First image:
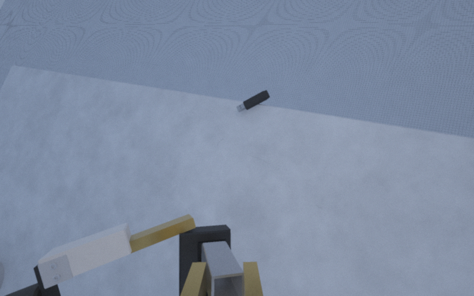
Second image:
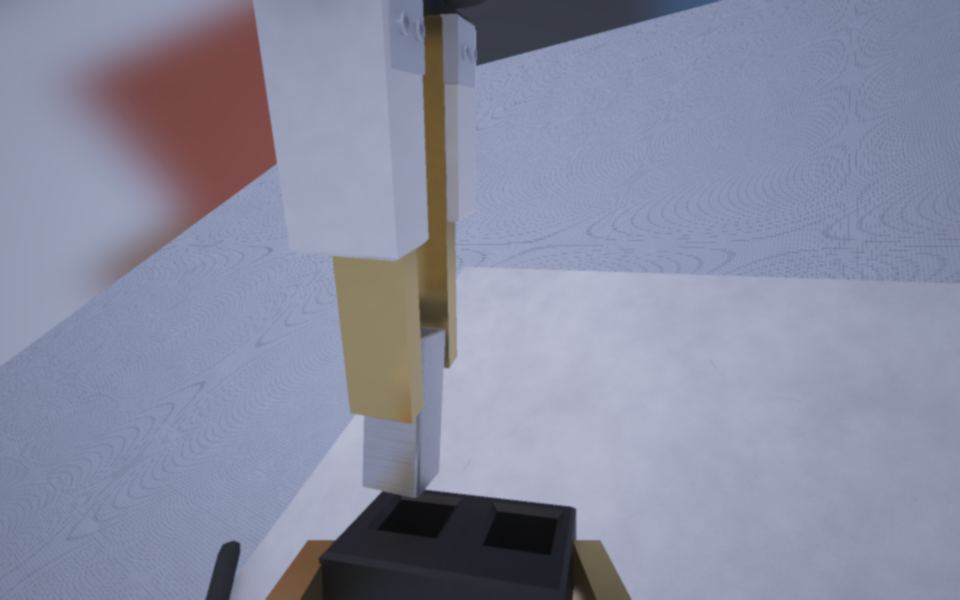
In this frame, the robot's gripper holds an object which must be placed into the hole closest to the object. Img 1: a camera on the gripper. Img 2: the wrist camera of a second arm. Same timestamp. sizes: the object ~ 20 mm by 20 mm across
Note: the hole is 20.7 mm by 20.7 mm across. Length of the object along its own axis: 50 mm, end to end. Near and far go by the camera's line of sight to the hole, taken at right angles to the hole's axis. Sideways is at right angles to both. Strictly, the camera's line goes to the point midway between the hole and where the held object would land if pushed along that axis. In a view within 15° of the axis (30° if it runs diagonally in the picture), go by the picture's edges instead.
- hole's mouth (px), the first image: (212, 255)
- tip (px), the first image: (214, 254)
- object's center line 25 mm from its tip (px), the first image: (220, 270)
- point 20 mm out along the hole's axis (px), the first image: (216, 264)
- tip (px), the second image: (402, 477)
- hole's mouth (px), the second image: (416, 512)
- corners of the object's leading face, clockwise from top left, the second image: (360, 486), (389, 460), (440, 470), (417, 498)
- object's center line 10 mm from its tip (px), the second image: (403, 449)
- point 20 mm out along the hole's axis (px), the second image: (414, 455)
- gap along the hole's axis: 12 mm
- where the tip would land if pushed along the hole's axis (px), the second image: (403, 511)
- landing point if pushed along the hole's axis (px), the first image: (211, 249)
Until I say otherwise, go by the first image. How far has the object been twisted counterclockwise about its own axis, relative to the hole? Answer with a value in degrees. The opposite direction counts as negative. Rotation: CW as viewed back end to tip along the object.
-1
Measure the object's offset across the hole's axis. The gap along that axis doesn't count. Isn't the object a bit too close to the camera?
Yes
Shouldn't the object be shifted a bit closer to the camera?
No
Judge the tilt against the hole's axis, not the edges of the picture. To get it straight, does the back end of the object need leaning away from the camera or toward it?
Toward the camera
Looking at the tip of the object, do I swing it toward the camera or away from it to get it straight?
Away
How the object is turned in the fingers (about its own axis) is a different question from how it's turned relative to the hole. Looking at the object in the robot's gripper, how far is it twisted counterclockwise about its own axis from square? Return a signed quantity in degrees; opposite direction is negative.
-1
